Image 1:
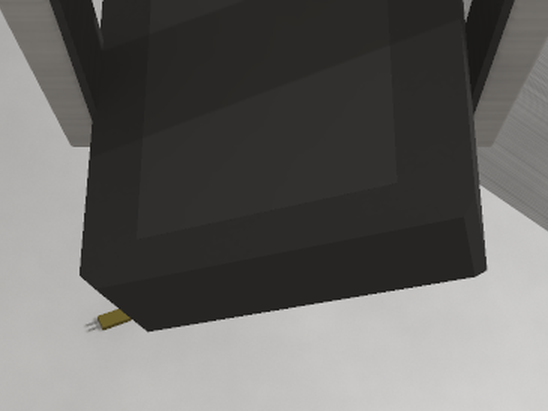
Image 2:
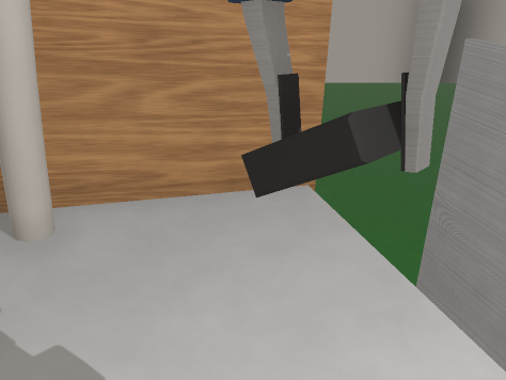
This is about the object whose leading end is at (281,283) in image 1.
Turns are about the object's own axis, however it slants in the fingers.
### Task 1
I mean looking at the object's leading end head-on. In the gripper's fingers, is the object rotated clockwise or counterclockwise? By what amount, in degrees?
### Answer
Counterclockwise, 19.7 degrees
